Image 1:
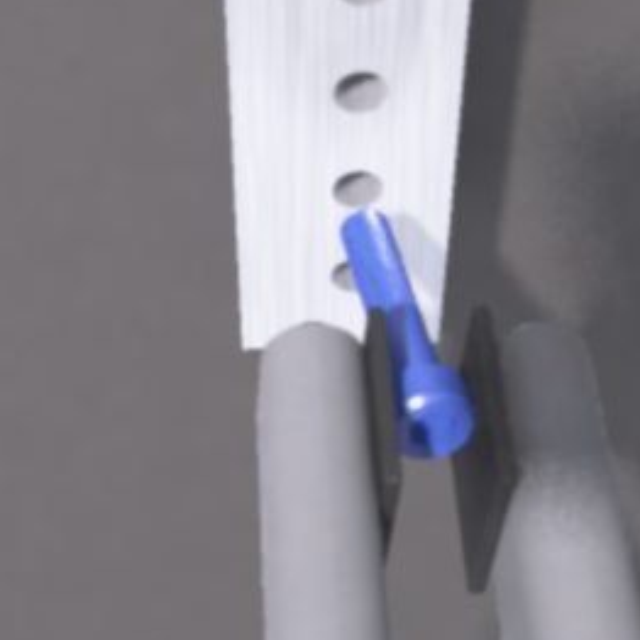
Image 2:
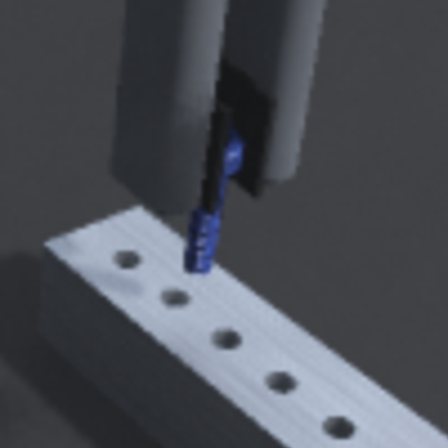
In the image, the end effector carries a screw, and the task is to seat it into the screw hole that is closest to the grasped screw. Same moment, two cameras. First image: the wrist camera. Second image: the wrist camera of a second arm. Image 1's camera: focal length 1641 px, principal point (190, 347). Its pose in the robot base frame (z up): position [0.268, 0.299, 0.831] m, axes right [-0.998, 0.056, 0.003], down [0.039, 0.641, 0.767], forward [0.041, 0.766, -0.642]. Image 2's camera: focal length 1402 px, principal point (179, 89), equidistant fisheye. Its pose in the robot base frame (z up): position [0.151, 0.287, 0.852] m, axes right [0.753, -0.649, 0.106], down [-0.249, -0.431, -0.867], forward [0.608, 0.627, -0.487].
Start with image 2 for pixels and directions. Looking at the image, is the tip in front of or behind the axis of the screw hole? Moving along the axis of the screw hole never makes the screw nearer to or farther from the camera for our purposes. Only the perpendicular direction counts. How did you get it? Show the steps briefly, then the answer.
Image 2: tip at (197, 266), screw hole at (174, 298)
Image 1: tip at (363, 227), screw hole at (357, 189)
Let g be the gap along the axis, d the offset away from image 2's camera, and s the offset to the right in image 2
s ≈ 2.4 mm
In image 2 it looks 4.6 mm out along the axis: 0.79 g + 0.61 d = 4.6
In image 1 it looks 0.2 mm across the axis (right is positive): -0.78 d - 0.63 s = 0.2
Solving: g = 7.5 mm, d = -2.2 mm
Answer: in front

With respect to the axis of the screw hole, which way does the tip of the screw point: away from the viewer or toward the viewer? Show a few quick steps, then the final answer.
If it were straight, the screw would be seen about 54° from end-on
It's seen about 42° from end-on
Its back end leans 54 - 42 = 12° toward the viewer, so its tip points away from the viewer
Answer: away
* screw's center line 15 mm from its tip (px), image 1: (406, 352)
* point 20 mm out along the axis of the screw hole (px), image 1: (376, 378)
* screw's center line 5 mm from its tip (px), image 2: (201, 240)
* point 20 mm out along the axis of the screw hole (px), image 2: (190, 176)
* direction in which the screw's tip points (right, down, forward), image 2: [-0.11, 0.75, 0.65]
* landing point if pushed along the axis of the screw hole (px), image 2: (190, 309)
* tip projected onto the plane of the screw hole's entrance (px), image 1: (357, 161)

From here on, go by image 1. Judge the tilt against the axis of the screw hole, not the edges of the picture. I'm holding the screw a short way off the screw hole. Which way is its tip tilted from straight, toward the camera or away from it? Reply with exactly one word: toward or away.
away

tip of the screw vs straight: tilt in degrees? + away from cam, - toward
+8°
